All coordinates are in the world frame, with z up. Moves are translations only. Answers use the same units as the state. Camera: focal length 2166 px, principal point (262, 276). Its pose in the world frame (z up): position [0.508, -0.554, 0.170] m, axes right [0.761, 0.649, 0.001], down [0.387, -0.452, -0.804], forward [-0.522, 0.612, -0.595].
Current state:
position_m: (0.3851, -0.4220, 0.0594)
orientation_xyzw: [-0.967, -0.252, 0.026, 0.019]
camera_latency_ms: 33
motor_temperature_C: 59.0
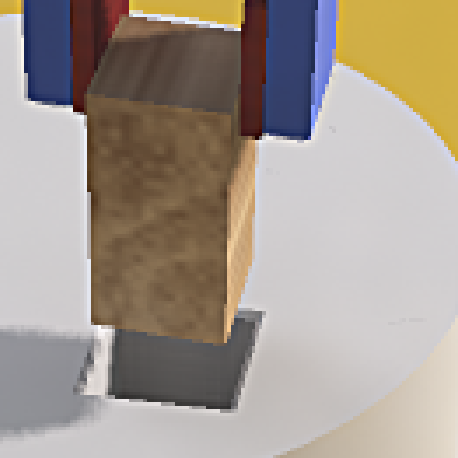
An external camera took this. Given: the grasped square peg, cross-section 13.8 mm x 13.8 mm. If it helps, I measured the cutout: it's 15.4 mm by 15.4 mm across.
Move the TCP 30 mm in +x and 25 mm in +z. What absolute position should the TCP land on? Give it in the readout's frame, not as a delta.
(0.4151, -0.4220, 0.0844)
